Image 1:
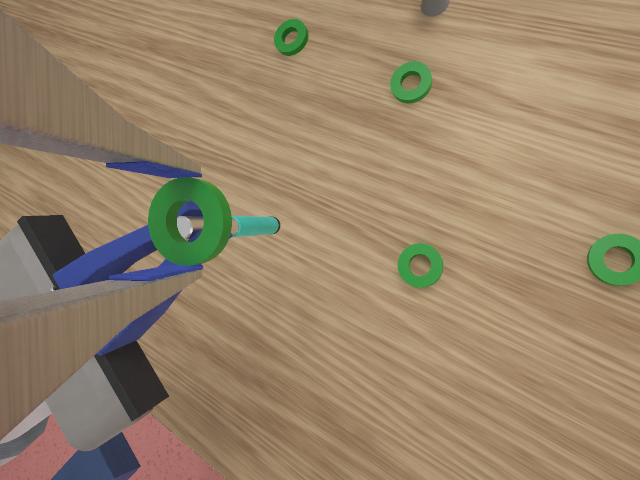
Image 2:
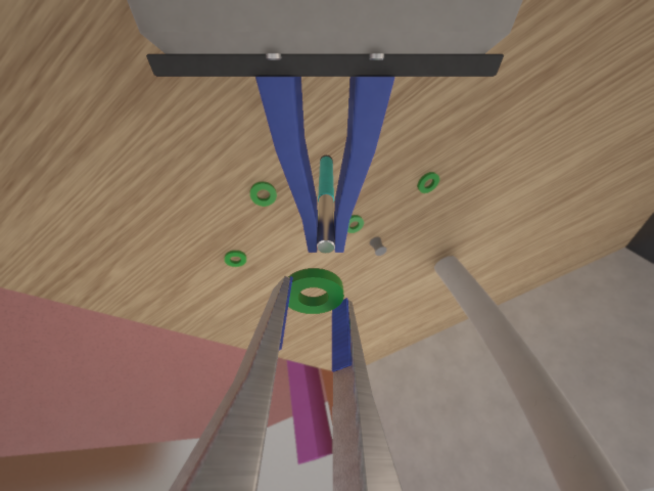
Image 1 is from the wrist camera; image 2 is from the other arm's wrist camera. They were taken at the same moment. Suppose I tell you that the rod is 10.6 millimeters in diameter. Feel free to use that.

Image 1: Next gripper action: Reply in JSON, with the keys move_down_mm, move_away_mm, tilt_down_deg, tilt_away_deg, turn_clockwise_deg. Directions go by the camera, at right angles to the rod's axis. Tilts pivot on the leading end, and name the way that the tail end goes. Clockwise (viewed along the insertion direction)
{"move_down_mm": 2.6, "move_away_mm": 16.6, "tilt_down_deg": 0, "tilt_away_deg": -4, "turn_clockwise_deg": 0}
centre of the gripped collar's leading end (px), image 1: (194, 221)
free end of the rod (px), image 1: (180, 228)
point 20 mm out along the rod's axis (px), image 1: (152, 228)
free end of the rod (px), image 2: (325, 247)
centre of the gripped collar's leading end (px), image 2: (313, 287)
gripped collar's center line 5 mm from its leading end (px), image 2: (313, 295)
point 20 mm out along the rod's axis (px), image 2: (325, 276)
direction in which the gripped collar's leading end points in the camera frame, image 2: [-0.04, -0.66, 0.75]
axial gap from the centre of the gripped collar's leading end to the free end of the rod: 16 mm
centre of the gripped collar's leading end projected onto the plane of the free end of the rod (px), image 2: (314, 265)
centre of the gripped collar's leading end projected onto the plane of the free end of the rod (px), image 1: (215, 221)
